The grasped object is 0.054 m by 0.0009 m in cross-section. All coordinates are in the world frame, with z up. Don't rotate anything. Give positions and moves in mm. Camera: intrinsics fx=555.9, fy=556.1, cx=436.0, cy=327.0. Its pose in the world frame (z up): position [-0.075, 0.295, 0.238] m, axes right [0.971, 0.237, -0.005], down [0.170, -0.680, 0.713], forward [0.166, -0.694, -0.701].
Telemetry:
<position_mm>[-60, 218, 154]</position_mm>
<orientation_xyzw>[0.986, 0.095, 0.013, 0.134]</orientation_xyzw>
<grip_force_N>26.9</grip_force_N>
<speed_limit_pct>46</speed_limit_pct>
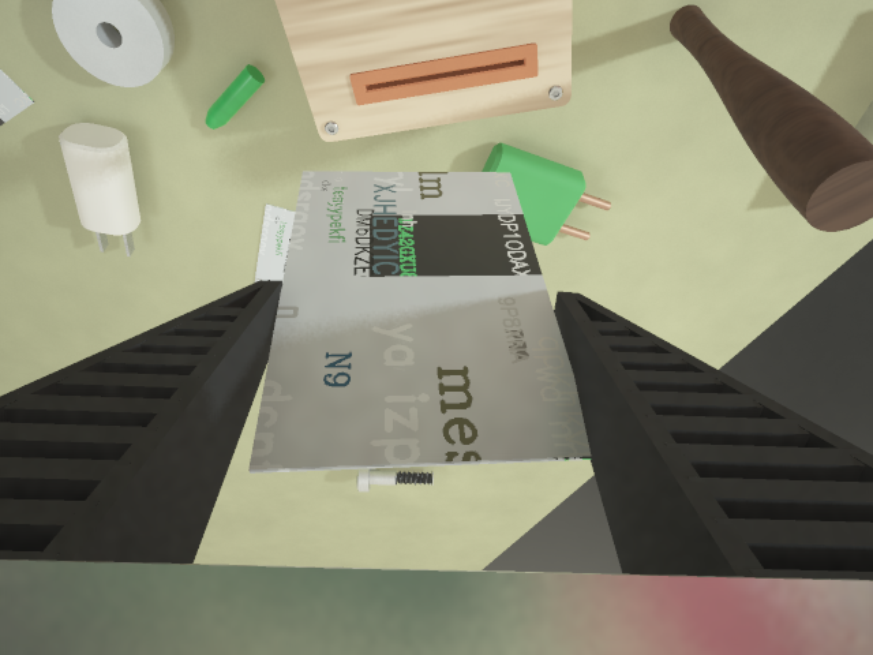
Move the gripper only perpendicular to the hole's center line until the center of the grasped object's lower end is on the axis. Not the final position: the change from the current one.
[9, 2, 0]
